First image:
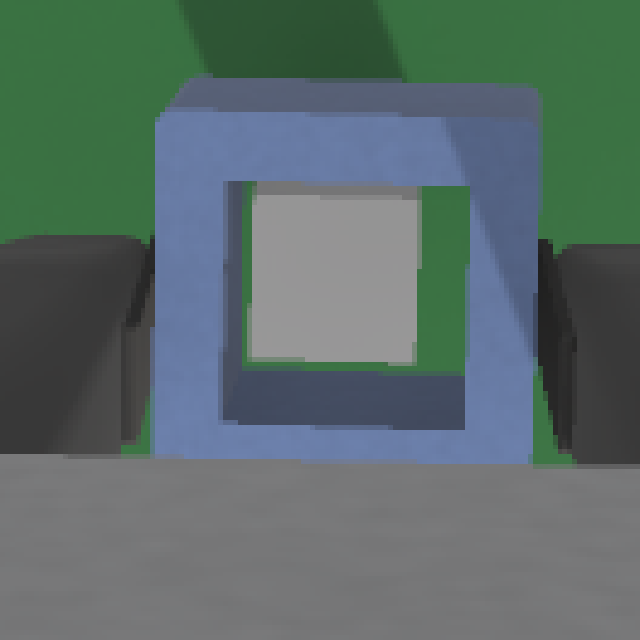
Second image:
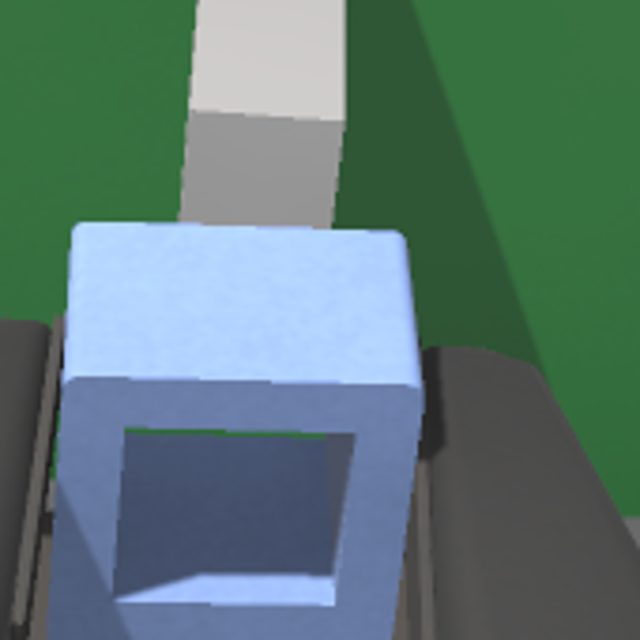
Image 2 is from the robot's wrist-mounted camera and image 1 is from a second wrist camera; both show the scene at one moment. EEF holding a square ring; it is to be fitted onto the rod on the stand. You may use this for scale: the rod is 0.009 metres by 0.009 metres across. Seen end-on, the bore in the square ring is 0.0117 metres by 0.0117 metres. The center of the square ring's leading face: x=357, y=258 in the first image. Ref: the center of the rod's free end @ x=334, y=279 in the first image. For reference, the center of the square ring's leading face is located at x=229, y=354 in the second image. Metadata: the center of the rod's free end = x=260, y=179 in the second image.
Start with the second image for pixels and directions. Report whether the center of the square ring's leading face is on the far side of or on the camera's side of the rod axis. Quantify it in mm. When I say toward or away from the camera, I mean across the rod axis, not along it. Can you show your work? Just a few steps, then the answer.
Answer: Leading end at x=229, y=354, rod at x=260, y=179
Gap along the axis ≈ 11.4 mm
Pushed straight on, it lands at x=235, y=225
Its miss has a component of 47.5 px away from the camera
Scale that way ≈ 13.91 px/mm
Offset = 47.5 / 13.91 = 3.4 mm
=> Far side, 3.4 mm
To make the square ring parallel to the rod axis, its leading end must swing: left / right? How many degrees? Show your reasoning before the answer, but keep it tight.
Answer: Leading end at x=229, y=354
10 mm back along its center line: x=231, y=485
If it were straight, that would be at x=222, y=482
The difference has a component of 9.2 px right
At about 19.27 px/mm, that's 9.2 / 19.27 = 0.5 mm
Its tail end leans asin(0.5 / 10) = 3° that way, so its leading end points left
=> Right, 3 degrees
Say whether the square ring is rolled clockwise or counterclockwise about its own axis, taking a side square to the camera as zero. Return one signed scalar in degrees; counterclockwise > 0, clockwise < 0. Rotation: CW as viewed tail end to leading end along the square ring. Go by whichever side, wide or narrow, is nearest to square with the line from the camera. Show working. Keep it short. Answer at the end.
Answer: Across its leading end, its midline runs from x=64, y=349 to x=391, y=359
Square to the camera, that would run from x=64, y=361 to x=392, y=347
So it's rolled about 5° clockwise
=> -5
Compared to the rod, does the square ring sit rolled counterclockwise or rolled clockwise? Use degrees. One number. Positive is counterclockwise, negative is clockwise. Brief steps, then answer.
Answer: Across its leading end, its midline runs from x=64, y=349 to x=391, y=359
Matched to the rod, that would run from x=64, y=348 to x=391, y=360
So it's rolled about 1° counterclockwise
=> 1
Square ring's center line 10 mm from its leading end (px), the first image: x=347, y=296
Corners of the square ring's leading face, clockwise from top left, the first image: x=181, y=75, x=541, y=84, x=531, y=439, x=178, y=427
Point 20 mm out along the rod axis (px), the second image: x=251, y=412
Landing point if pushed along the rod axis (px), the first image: x=357, y=216
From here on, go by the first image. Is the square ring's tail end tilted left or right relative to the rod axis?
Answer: Left
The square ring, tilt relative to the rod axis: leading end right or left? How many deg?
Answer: Right, 3 degrees
